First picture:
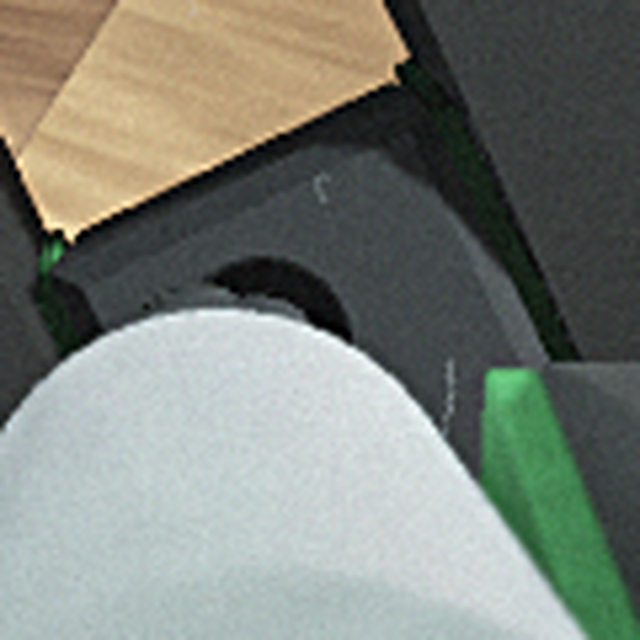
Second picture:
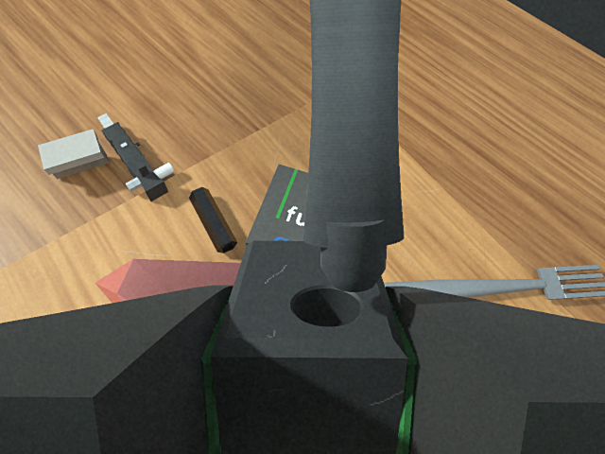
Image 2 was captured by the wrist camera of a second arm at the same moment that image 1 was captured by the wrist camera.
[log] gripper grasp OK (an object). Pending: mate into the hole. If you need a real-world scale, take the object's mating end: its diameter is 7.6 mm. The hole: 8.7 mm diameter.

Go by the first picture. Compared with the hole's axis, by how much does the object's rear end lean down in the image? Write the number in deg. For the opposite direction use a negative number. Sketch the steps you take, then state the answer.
Leading end at (196, 355)
50 mm back along its center line: (221, 587)
If it were straight, that would be at (161, 608)
The difference has a component of 21.6 px up in the image
At about 34.5 px/mm, that's 21.6 / 34.5 = 0.6 mm
Its rear end leans asin(0.6 / 50) = 1° that way, so its leading end points down in the image
Answer: -1

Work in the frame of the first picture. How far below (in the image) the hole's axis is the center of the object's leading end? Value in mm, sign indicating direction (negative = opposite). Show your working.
Leading end at (196, 355), hole at (262, 345)
Gap along the axis ≈ 4.5 mm
Pushed straight in, it lands at (198, 343)
Its miss has a component of 2.0 px up in the image
Scale that way ≈ 19.09 px/mm
Offset = 2.0 / 19.09 = 0.1 mm
Answer: -0.1

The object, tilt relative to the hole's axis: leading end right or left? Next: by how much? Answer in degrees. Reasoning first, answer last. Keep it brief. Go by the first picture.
Leading end at (196, 355)
50 mm back along its center line: (221, 587)
If it were straight, that would be at (161, 608)
The difference has a component of 59.9 px right
At about 34.48 px/mm, that's 59.9 / 34.48 = 1.7 mm
Its rear end leans asin(1.7 / 50) = 2° that way, so its leading end points left
Answer: Left, 2°

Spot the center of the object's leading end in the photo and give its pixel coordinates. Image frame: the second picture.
(352, 279)

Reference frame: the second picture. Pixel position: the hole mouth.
(326, 304)

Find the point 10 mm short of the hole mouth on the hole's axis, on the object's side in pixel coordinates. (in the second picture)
(328, 232)

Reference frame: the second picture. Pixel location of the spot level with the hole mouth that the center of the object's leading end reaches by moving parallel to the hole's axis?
(351, 311)
